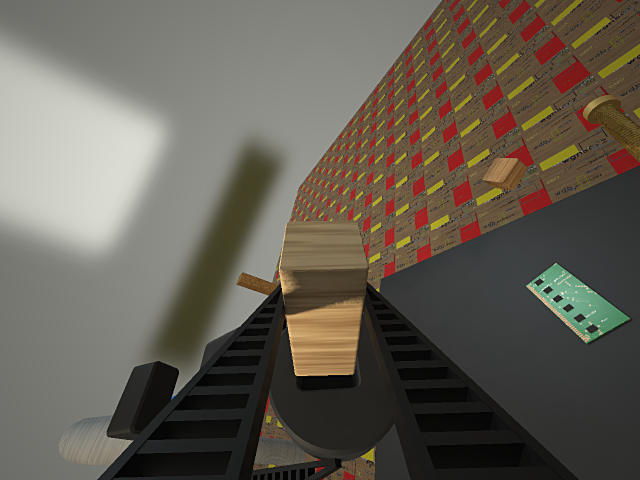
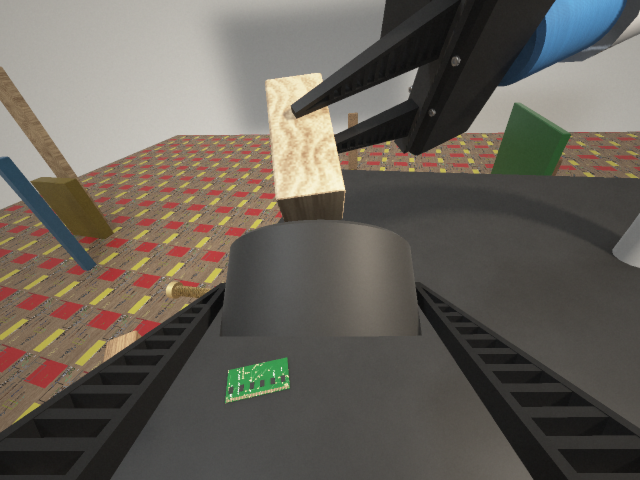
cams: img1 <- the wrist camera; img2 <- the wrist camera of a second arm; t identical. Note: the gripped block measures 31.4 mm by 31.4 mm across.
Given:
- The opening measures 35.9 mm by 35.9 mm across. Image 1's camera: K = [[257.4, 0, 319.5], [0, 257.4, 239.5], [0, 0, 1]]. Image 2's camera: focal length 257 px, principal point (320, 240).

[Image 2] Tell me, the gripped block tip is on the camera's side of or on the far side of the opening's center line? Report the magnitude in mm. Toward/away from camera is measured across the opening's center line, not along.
1.8 mm to the camera's side
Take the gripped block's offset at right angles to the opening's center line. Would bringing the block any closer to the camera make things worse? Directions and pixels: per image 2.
Yes
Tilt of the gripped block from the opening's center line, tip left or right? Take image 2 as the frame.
right
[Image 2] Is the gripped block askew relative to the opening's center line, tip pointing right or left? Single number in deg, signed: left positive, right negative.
-8
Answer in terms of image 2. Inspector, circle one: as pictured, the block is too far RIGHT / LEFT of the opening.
Right
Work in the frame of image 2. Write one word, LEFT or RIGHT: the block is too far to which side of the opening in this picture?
RIGHT
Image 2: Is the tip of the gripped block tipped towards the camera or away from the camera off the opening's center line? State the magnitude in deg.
1 deg towards
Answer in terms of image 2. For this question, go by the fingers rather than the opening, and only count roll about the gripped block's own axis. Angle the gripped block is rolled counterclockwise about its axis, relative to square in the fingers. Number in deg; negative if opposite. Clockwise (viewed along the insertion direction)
0
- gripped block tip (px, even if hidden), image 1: (324, 347)
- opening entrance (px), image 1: (326, 356)
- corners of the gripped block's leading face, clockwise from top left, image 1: (298, 324), (348, 323), (354, 374), (295, 375)
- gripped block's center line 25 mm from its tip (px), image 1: (323, 320)
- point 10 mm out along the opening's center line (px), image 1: (326, 350)
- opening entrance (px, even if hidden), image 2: (308, 250)
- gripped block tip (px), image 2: (312, 211)
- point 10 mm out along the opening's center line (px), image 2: (308, 231)
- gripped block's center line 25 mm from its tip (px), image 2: (306, 169)
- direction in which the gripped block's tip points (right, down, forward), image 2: [0.14, 0.92, -0.36]
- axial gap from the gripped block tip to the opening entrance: 20.2 mm
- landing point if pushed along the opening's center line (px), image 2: (312, 249)
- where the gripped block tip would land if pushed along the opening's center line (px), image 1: (324, 360)
